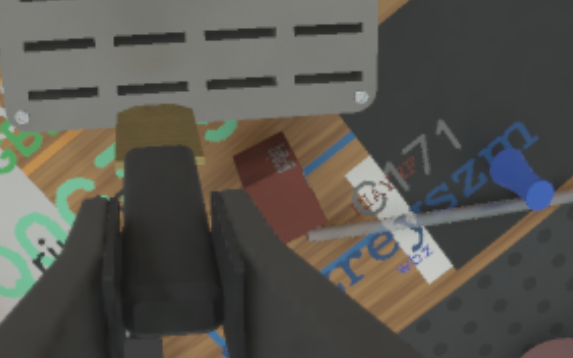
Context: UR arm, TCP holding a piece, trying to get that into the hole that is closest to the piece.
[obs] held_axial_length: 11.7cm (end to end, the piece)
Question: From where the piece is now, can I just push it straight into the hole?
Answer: Yes. It's lined up and straight, so push it straight in.
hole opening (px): (152, 88)
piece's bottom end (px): (154, 106)
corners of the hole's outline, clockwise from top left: (116, 85), (188, 81), (188, 91), (117, 95)
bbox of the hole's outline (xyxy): [116, 81, 188, 95]
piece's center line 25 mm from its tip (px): (156, 133)
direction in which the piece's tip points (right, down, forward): [-0.01, -0.29, 0.96]
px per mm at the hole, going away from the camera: 3.0
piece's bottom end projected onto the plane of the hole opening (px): (152, 87)
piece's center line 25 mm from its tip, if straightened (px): (156, 133)
